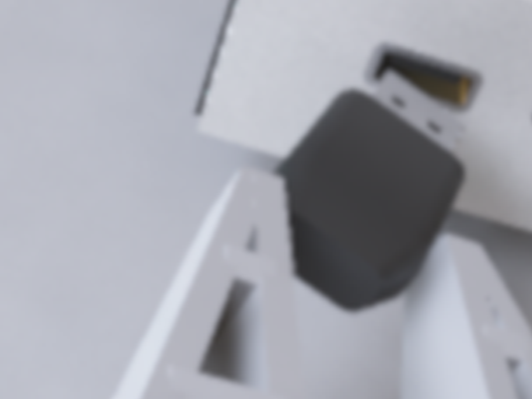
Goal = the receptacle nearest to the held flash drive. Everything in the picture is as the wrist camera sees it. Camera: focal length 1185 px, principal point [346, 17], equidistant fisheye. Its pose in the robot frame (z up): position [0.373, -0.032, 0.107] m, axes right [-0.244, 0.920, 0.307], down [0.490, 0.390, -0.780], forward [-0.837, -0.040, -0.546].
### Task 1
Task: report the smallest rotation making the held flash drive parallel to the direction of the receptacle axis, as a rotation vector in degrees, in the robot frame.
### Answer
[-1, 8, 16]

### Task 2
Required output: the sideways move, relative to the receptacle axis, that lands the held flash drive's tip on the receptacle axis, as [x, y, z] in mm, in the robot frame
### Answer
[0.0, 0.1, 1.0]

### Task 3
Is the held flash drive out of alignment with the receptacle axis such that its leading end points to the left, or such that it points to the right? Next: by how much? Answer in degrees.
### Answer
13° right

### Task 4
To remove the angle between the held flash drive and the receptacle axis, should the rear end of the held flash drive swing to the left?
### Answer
no

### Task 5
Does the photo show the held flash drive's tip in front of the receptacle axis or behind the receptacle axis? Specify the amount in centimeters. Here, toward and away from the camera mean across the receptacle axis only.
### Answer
0.09 cm behind

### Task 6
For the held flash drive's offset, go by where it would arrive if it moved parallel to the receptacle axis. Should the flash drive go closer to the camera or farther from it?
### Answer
Closer

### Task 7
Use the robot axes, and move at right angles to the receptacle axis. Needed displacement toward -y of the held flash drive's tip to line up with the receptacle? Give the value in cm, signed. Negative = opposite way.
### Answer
-0.01

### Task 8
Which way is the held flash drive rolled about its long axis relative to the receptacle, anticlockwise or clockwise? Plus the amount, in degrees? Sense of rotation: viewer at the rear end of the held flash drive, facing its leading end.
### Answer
11° clockwise

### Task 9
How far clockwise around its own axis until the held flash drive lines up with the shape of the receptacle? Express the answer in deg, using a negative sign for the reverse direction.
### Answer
-11

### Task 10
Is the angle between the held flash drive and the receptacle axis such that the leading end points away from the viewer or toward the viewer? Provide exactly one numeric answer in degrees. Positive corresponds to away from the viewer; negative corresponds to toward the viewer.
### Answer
13

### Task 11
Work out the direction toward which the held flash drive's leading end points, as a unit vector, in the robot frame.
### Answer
[-0.98, 0.12, -0.14]

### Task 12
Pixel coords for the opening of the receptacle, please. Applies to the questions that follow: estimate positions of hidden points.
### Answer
[423, 78]

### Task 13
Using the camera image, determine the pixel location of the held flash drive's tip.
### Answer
[418, 109]

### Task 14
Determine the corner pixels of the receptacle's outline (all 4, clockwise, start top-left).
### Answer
[383, 49], [476, 78], [461, 107], [371, 79]

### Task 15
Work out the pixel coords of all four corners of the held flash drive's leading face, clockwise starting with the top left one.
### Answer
[388, 69], [466, 124], [447, 149], [370, 94]

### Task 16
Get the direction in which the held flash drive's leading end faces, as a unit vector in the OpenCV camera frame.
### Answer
[0.31, -0.32, 0.89]

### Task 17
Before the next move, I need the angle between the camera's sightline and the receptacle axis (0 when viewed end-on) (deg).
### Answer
36

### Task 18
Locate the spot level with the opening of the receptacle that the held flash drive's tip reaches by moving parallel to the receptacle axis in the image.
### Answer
[420, 84]

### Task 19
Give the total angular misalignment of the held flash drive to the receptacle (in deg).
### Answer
18
